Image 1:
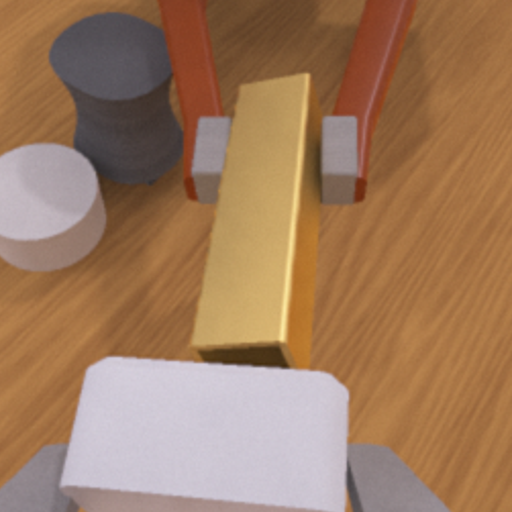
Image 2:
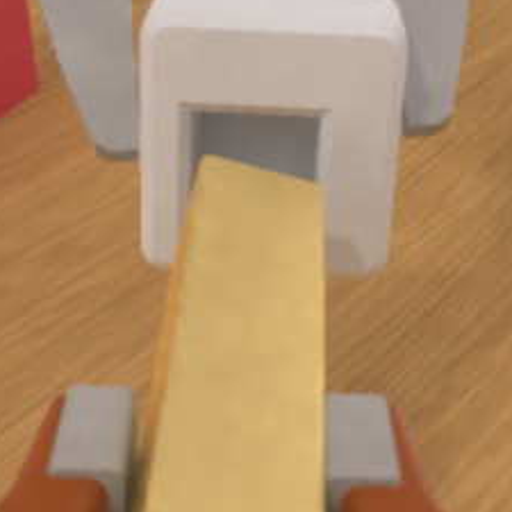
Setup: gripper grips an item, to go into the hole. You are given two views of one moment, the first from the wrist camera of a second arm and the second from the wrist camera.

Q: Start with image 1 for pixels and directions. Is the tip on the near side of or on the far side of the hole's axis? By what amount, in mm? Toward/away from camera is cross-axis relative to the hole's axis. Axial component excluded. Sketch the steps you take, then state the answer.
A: Image 1: tip at [249, 370], hole at [241, 416]
Image 2: tip at [248, 223], hole at [253, 179]
Let g be the gap along the axis, d the offset away from image 1's camera, and s the offset to the right in image 1
s ≈ 0.7 mm
In image 1 it looks 9.2 mm out along the axis: 0.95 g - 0.31 d = 9.2
In image 2 it looks 7.0 mm out along the axis: 0.36 g + 0.92 d + 0.15 s = 7.0
Solving: g = 10.8 mm, d = 3.3 mm
Final answer: Far side, 3.3 mm
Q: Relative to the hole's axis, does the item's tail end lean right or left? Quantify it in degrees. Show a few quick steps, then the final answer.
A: Tip at [249, 370]
50 mm back along its center line: [272, 191]
If it were straight, that would be at [270, 173]
The difference has a component of 3.9 px right
At about 4.16 px/mm, that's 3.9 / 4.16 = 0.9 mm
Its tail end leans asin(0.9 / 50) = 1° that way, so its tip points left
Final answer: Right, 1°
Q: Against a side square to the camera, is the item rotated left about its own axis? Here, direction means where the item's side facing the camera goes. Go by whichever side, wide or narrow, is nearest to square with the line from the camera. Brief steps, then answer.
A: Across its tip, its midline runs from [203, 372] to [298, 367]
Square to the camera, that would run from [200, 363] to [299, 376]
So it's rolled about 20° left
Final answer: Yes
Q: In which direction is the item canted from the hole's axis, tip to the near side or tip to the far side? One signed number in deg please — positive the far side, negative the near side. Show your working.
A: Tip at [249, 370]
50 mm back along its center line: [272, 191]
If it were straight, that would be at [270, 173]
The difference has a component of 16.2 px to the far side
At about 2.53 px/mm, that's 16.2 / 2.53 = 6.4 mm
Its tail end leans asin(6.4 / 50) = 7° that way, so its tip points to the near side
Final answer: -7
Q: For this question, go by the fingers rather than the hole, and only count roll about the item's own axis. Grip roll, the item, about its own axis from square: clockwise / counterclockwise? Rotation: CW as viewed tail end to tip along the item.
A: Clockwise
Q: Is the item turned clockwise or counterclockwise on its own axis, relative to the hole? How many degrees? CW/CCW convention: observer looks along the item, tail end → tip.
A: Clockwise, 14°
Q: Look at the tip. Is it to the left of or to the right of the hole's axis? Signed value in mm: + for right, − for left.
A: 0.7
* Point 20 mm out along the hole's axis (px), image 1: [251, 321]
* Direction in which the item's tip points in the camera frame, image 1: [-0.13, 0.78, -0.61]
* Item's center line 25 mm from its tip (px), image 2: [240, 310]
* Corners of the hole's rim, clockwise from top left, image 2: [190, 114], [321, 120], [313, 240], [188, 234]
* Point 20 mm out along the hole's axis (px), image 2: [248, 226]
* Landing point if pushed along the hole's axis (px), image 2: [250, 197]
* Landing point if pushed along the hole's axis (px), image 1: [244, 422]
